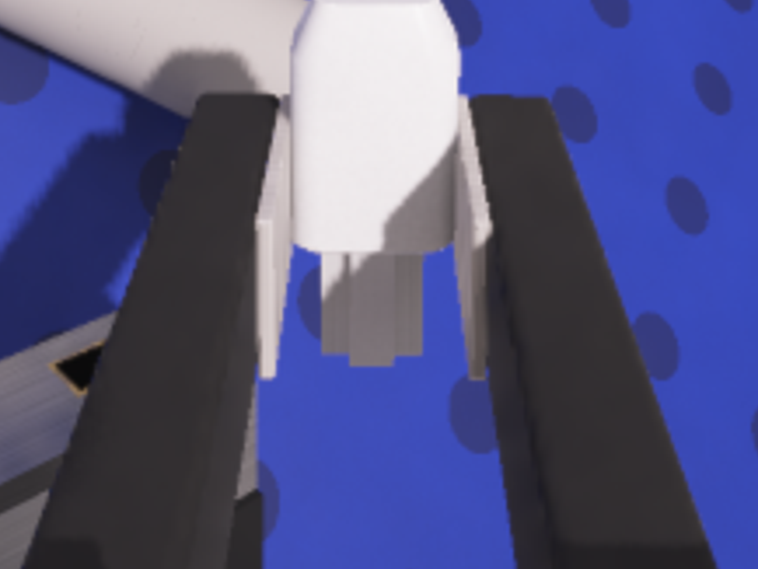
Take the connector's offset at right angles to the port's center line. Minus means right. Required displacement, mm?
32 mm

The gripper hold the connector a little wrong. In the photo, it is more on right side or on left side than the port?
Right side

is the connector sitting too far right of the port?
yes

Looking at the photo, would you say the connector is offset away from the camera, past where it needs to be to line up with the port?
No

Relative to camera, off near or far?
Near

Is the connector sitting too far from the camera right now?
No

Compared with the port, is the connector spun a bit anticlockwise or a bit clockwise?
clockwise
